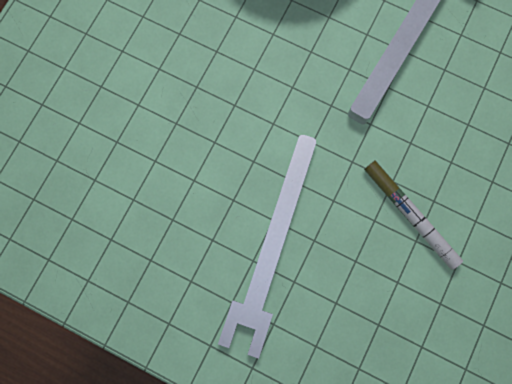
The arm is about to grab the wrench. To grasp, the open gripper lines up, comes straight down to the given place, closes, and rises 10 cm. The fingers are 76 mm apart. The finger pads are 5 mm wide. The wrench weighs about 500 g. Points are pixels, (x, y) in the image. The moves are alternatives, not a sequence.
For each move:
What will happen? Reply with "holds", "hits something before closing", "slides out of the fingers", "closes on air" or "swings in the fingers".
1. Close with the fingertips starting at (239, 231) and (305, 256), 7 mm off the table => holds
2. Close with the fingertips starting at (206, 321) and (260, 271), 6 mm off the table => hits something before closing
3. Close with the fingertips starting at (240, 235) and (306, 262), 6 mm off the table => holds
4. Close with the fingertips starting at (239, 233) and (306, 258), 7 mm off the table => holds
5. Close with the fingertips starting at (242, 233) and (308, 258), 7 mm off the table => holds
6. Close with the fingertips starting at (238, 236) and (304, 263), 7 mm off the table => holds
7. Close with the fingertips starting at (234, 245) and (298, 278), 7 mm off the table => holds
